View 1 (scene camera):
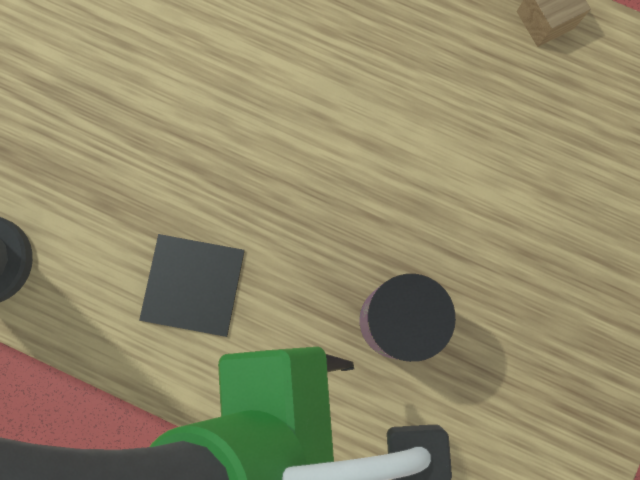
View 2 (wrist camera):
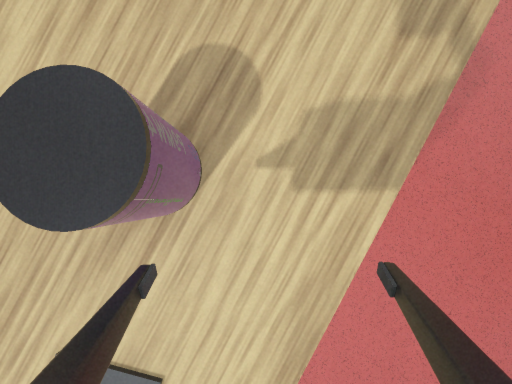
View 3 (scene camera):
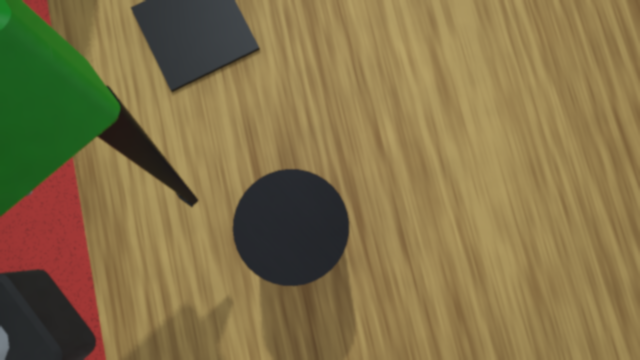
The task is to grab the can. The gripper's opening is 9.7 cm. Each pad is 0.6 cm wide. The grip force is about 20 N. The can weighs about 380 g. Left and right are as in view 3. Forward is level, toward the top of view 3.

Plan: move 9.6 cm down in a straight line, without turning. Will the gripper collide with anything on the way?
No
